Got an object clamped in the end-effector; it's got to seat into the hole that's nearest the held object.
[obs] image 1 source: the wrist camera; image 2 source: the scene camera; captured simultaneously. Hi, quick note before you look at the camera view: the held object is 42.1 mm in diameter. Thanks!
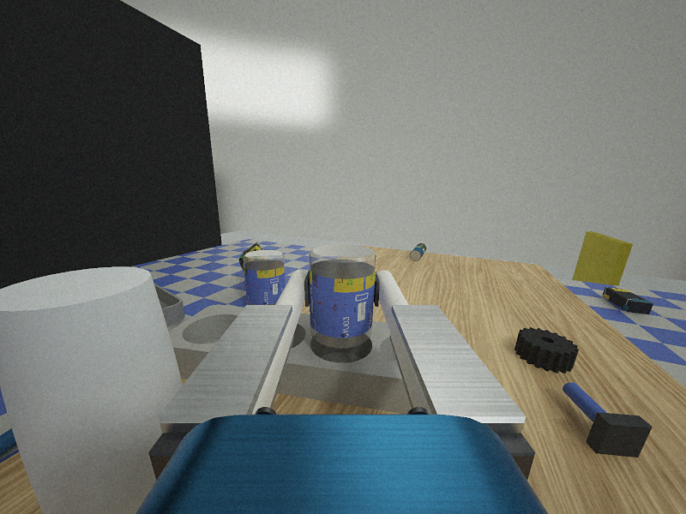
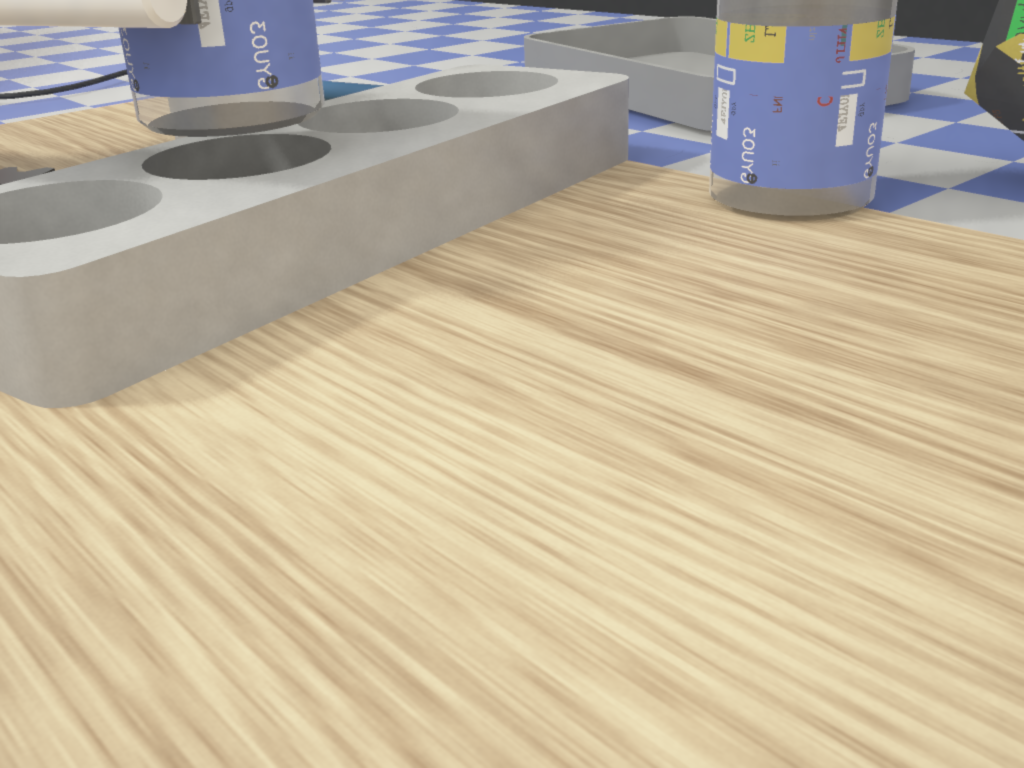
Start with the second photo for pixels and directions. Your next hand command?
It's lined up and straight, so guide it straight in.

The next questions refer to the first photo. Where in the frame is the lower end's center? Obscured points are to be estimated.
[340, 332]

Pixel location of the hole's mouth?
[341, 343]

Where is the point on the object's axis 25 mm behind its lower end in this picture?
[341, 298]

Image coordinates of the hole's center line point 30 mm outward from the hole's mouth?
[342, 303]

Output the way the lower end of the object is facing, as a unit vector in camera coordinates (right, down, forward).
[-0.02, 0.96, 0.28]

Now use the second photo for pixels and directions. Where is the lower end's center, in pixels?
[233, 117]

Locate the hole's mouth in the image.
[238, 155]

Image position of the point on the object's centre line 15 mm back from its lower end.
[223, 50]

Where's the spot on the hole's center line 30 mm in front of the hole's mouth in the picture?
[216, 19]

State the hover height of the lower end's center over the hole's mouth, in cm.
0.85

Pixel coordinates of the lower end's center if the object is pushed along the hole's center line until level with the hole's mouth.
[239, 154]

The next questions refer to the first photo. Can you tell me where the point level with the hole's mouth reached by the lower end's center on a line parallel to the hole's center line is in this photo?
[340, 343]

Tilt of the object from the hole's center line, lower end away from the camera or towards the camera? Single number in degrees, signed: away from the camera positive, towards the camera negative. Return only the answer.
0

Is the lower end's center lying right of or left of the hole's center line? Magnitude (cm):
0.05 cm left
